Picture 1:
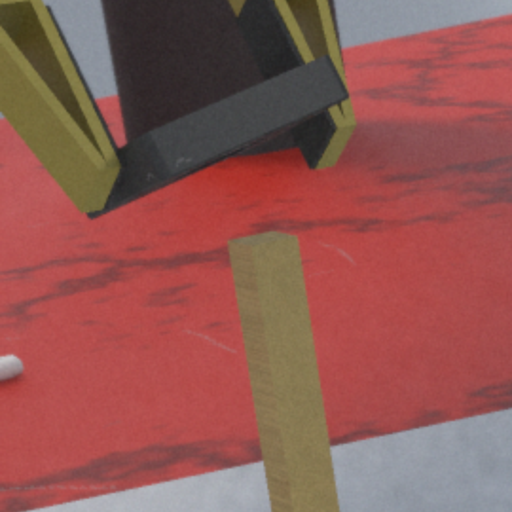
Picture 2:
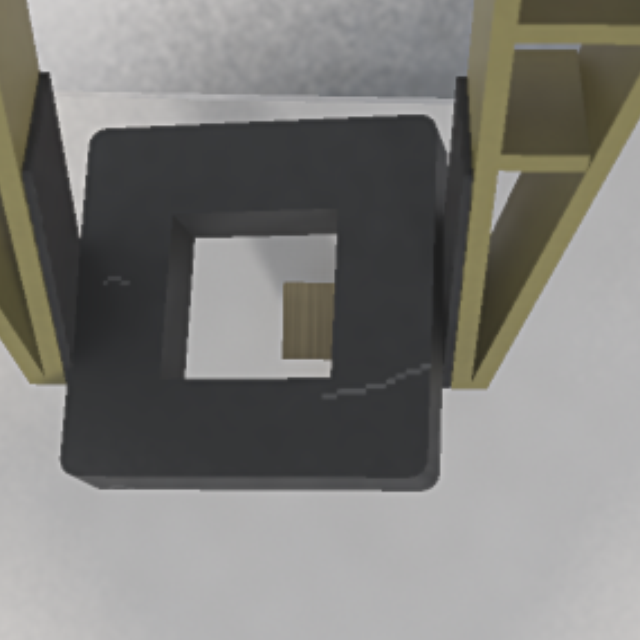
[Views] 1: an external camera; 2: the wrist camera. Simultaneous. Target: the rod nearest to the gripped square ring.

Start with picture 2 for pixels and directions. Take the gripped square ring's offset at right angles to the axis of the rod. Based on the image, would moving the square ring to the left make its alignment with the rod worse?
Yes
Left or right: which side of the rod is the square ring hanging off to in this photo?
left
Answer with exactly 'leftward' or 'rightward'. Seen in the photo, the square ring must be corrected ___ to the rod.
rightward
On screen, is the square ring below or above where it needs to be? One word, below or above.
above
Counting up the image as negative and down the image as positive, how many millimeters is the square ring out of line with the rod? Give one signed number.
-1 mm
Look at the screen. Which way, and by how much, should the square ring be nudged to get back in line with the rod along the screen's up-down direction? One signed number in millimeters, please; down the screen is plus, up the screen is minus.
+1 mm
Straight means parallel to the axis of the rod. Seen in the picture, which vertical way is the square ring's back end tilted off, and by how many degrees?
Up, 16°
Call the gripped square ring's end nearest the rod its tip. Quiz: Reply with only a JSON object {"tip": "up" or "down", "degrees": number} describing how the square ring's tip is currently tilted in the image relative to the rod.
{"tip": "down", "degrees": 16}
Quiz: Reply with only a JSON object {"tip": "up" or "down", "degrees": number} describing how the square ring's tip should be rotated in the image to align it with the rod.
{"tip": "up", "degrees": 16}
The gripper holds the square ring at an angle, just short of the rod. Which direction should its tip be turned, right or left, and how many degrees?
Left, 12 degrees
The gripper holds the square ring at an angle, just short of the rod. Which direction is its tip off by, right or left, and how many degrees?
Right, 12 degrees
